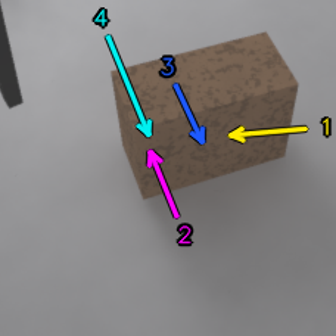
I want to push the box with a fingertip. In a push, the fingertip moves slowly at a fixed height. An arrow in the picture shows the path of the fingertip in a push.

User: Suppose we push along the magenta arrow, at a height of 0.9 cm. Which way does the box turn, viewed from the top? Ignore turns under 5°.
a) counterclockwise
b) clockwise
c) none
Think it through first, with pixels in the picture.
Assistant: The push goes from (176, 216) to (150, 152).
In the picture, it goes mostly up.
The center of mass is at (203, 117). Projected to the push's height, it's at (203, 142).
The push's line passes left of the center of mass.
Pushing up, left of the center of mass, turns it clockwise.
Answer: b
